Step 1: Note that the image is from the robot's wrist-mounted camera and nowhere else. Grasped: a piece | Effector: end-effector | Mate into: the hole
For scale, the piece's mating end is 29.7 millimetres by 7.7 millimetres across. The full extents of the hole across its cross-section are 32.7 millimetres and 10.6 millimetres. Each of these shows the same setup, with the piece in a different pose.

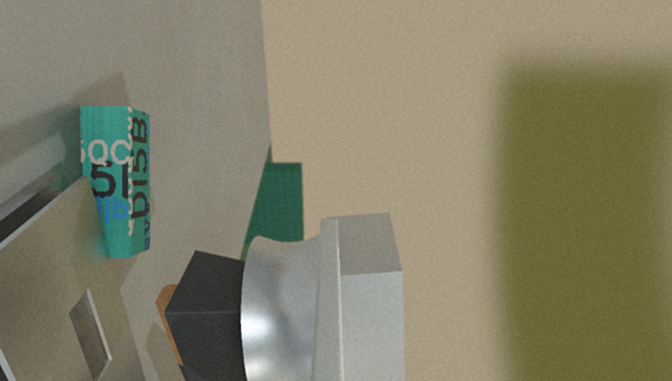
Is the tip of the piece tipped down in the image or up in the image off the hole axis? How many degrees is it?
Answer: 4.0° down

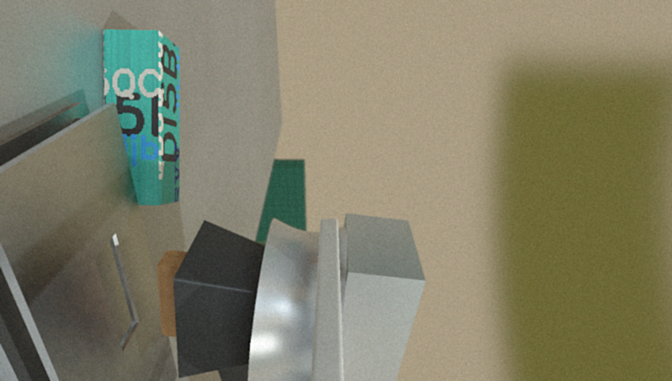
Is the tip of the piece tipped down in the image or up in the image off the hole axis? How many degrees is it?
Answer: 5.4° up

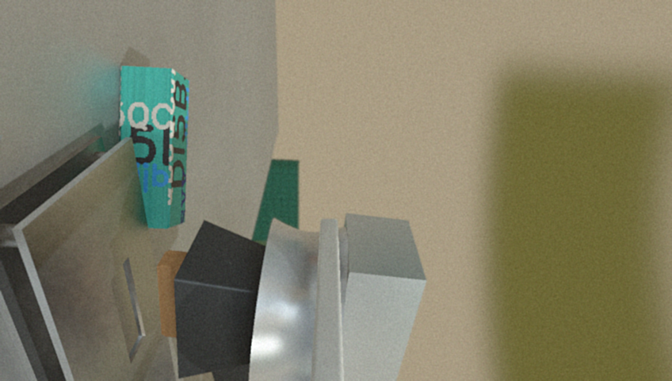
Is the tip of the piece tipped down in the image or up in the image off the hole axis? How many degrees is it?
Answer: 3.7° up
